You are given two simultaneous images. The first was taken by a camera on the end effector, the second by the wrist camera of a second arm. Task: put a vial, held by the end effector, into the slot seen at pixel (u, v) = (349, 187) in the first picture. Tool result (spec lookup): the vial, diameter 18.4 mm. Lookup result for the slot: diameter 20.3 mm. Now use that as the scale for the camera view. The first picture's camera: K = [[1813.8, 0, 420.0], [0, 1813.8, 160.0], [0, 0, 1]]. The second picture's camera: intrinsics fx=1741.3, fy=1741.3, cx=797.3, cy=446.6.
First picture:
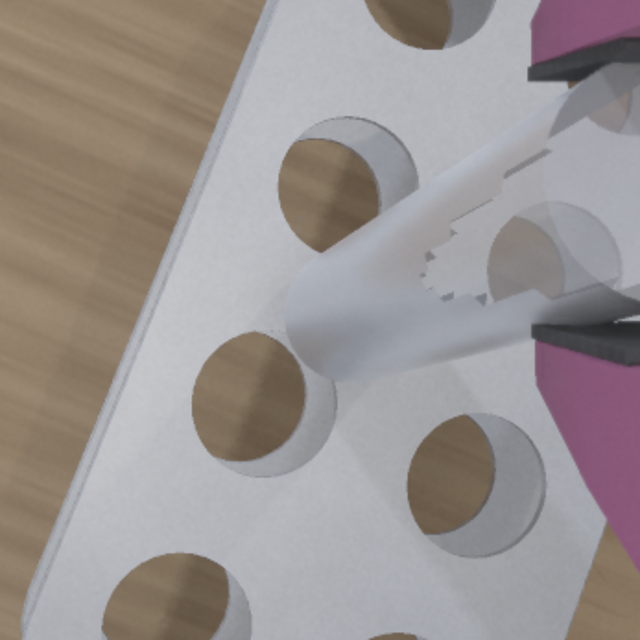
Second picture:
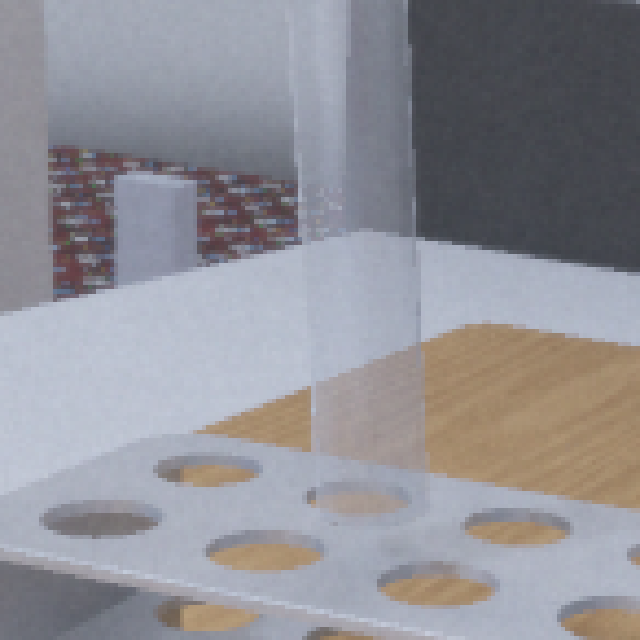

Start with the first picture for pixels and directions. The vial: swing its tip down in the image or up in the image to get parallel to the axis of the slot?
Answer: Up
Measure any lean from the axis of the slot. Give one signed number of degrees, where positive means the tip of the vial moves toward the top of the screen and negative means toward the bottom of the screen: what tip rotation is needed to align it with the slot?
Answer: 4
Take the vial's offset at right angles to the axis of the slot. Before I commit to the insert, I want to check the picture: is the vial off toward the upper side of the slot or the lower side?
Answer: It's off toward the lower side in the picture.
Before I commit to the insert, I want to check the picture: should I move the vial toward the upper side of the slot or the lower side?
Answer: Move it toward the upper side in the picture.
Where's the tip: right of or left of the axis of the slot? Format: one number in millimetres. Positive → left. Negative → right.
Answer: +1.2
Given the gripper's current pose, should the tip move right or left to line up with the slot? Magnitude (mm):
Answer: 1.2 mm right
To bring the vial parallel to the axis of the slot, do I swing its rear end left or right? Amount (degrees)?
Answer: 1 degree left
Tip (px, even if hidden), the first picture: [349, 315]
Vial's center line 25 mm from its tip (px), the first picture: [388, 298]
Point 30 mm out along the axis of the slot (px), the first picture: [388, 169]
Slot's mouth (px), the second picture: [266, 550]
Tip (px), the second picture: [374, 513]
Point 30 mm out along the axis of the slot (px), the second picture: [267, 381]
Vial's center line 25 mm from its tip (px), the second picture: [366, 371]
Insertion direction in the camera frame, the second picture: [-0.09, 0.95, 0.29]
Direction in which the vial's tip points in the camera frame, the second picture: [-0.02, 0.96, 0.27]
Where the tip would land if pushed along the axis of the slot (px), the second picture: [373, 557]
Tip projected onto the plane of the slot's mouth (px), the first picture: [340, 316]
